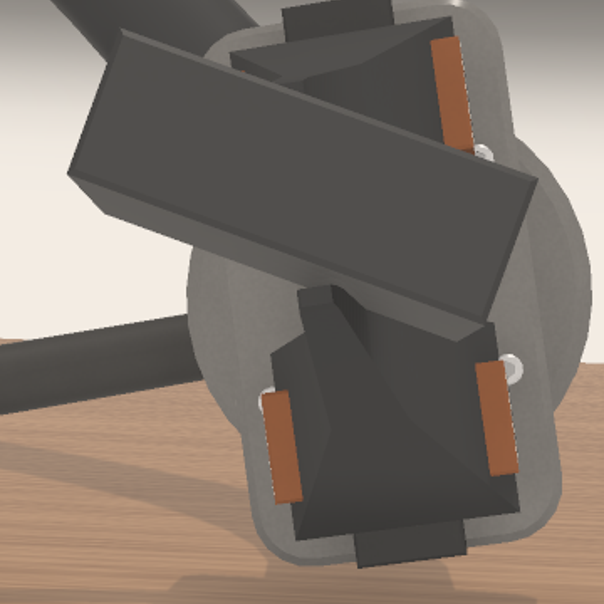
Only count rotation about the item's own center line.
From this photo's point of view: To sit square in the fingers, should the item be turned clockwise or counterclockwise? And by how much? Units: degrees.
28° counterclockwise
